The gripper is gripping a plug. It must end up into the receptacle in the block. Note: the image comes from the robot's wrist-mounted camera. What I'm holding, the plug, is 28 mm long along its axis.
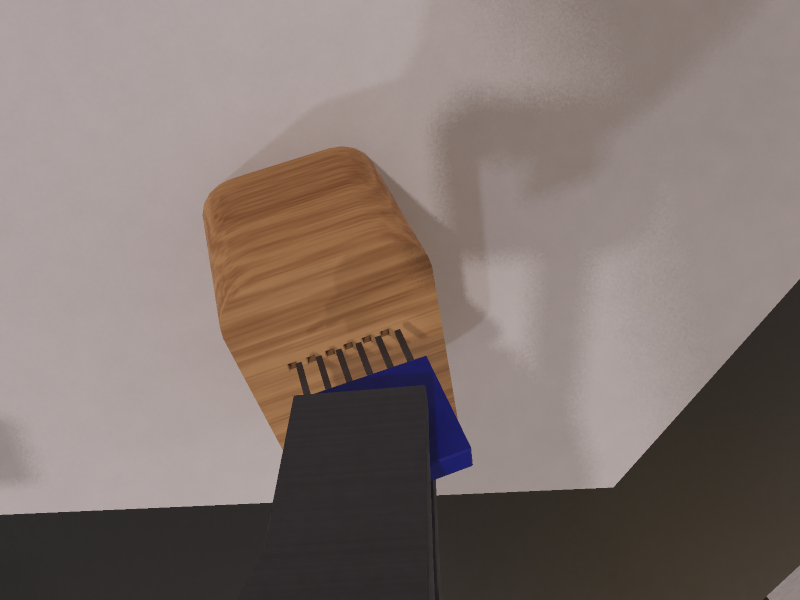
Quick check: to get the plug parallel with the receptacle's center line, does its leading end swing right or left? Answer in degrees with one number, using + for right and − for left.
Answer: 0
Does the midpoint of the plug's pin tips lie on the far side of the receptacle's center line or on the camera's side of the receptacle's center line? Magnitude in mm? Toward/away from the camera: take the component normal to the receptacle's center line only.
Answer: 5.2 mm to the camera's side
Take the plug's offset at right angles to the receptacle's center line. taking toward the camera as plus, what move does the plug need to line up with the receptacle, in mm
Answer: -5.2 mm
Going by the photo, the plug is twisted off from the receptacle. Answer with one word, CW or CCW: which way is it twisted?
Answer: CW
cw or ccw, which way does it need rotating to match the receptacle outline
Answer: ccw
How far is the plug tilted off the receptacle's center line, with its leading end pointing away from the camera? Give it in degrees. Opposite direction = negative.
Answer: 0
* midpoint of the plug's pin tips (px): (348, 348)
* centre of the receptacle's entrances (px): (339, 349)
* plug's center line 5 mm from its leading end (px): (356, 368)
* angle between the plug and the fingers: 18 degrees
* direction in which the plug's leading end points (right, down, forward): [-0.31, -0.62, 0.72]
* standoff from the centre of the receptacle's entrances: 5.3 mm
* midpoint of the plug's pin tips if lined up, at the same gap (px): (347, 370)
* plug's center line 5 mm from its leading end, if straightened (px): (356, 368)
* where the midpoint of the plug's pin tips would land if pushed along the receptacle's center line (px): (341, 327)
